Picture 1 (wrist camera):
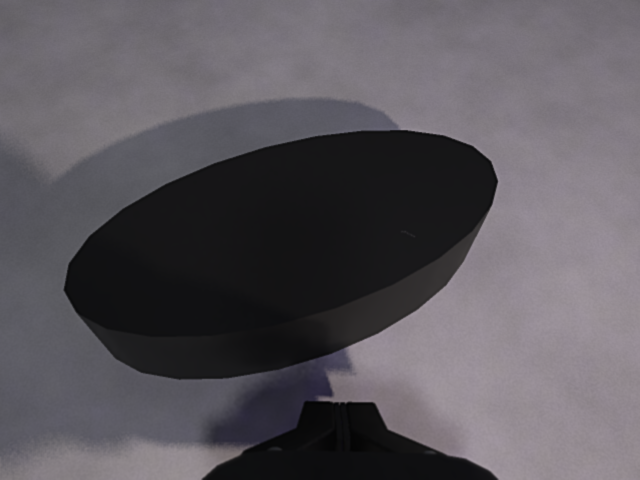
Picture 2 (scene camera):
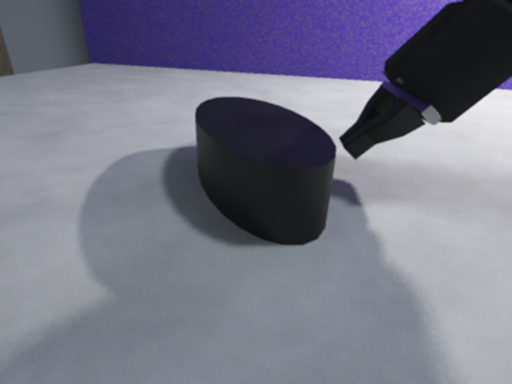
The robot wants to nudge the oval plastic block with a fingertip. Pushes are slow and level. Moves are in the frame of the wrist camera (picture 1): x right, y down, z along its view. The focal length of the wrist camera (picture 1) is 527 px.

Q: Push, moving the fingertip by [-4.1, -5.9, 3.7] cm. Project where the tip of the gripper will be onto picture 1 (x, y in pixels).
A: [230, 234]

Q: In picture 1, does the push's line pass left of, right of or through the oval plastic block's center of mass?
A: Left of it

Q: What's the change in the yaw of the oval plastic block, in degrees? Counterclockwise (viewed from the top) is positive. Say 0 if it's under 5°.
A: -38
